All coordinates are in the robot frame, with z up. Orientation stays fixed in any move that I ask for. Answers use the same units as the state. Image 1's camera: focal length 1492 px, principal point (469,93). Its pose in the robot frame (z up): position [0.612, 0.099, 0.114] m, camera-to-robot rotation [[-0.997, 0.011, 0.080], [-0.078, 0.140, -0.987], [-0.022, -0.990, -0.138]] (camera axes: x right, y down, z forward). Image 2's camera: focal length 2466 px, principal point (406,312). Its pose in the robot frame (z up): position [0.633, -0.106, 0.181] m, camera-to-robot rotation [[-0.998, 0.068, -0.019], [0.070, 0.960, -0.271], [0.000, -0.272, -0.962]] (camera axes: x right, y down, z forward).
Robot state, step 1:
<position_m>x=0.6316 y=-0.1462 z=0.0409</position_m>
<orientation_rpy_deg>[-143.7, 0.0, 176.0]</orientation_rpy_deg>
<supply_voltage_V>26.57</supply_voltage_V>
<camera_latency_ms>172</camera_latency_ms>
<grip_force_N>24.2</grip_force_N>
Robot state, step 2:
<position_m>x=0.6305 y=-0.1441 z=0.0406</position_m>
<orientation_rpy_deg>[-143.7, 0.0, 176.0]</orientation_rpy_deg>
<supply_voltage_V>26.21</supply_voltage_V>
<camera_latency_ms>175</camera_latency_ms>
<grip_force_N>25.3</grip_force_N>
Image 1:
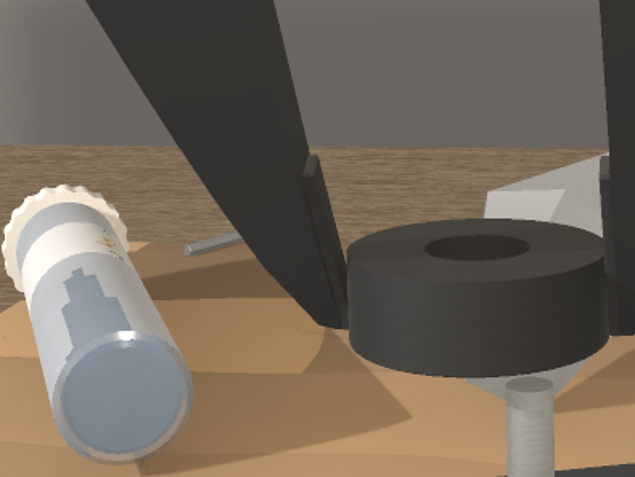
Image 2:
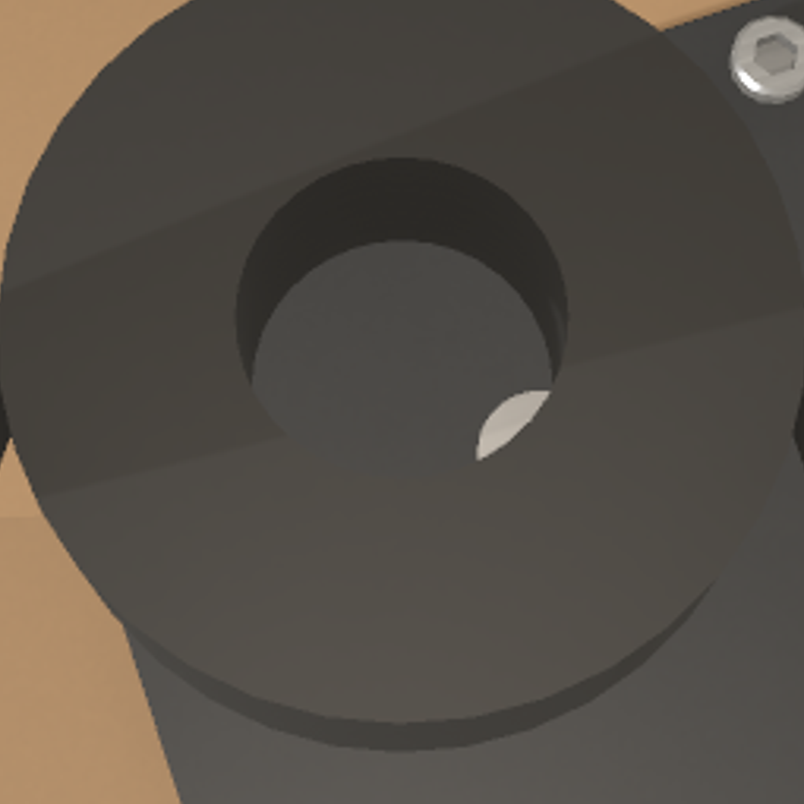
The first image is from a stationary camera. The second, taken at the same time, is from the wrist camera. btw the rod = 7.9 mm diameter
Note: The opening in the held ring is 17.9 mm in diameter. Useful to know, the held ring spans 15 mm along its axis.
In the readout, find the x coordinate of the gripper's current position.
0.6305 m

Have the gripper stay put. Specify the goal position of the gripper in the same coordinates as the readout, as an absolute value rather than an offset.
x=0.6305 y=-0.1441 z=0.0406
